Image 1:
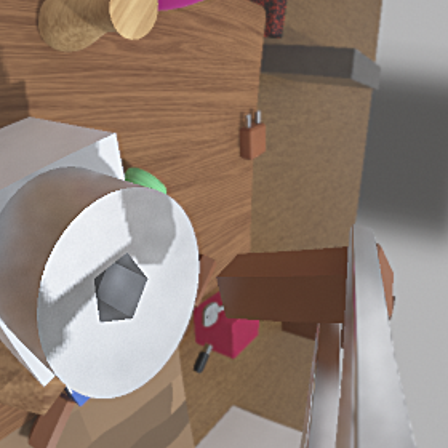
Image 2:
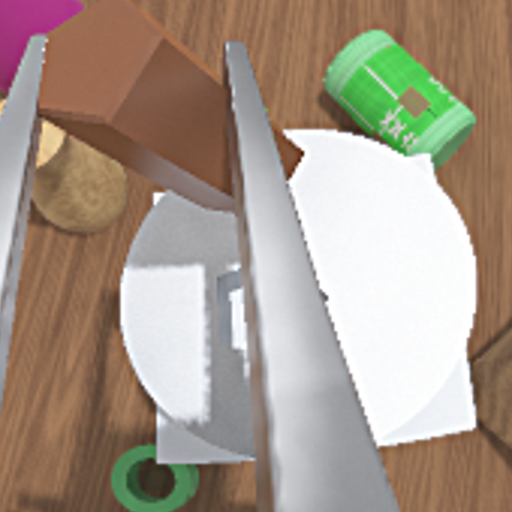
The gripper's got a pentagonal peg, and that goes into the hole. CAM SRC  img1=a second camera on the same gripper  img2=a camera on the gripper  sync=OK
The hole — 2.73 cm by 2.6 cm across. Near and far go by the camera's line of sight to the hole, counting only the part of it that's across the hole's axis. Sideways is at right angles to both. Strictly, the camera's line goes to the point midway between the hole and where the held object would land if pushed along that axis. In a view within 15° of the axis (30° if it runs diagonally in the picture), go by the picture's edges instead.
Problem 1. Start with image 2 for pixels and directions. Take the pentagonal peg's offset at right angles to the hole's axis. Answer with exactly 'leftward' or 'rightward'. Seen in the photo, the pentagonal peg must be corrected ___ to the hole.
leftward
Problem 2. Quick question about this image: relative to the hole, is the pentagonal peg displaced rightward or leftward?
It's displaced rightward.
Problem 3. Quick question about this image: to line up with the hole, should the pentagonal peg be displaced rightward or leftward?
It should be displaced leftward.
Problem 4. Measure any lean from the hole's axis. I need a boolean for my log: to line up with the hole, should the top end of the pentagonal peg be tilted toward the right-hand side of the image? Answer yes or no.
yes
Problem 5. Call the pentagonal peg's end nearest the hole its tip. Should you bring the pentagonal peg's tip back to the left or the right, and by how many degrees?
The left, 18.9°
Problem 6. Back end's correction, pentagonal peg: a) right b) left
a
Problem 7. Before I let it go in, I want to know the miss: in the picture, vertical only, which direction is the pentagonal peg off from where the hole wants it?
Up
